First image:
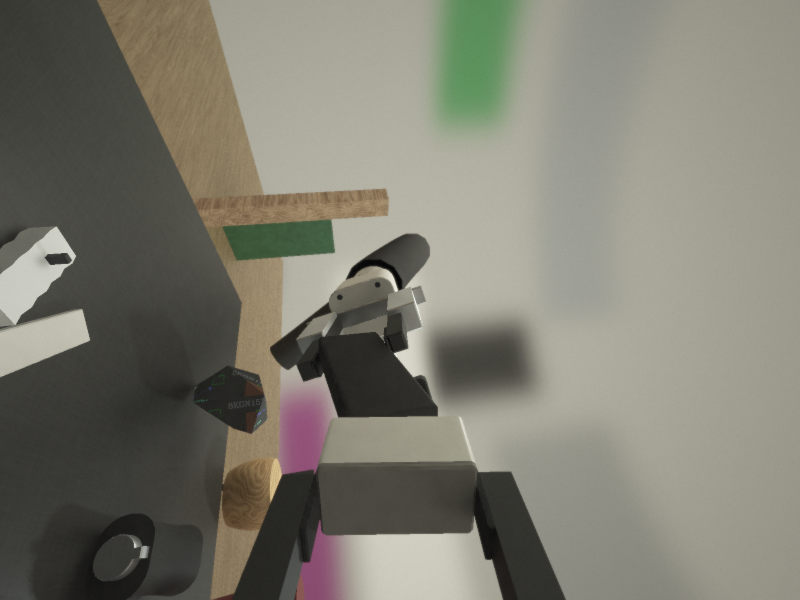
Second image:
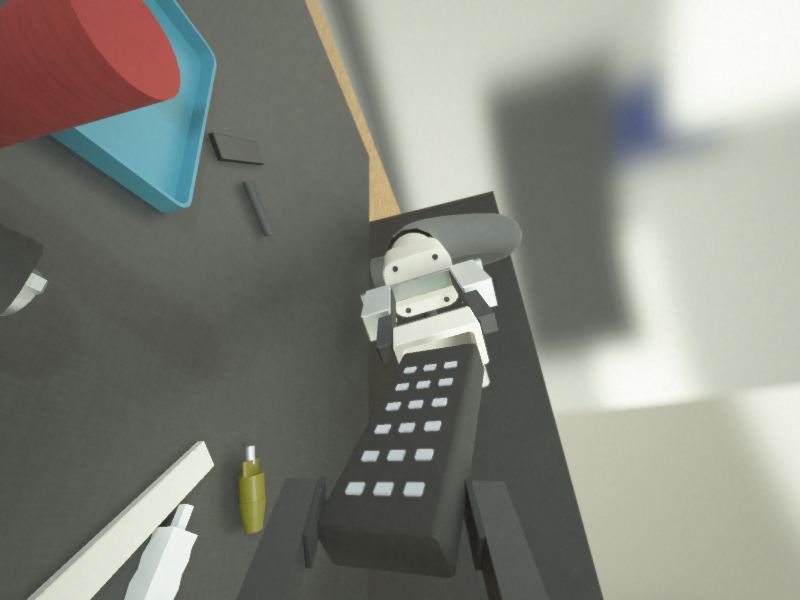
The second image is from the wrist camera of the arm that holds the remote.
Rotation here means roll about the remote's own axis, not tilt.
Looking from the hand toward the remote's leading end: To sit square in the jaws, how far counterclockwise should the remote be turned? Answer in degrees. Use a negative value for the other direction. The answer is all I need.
-20.6
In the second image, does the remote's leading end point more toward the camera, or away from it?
Away
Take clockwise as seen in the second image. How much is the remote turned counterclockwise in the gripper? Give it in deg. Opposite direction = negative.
+20.6
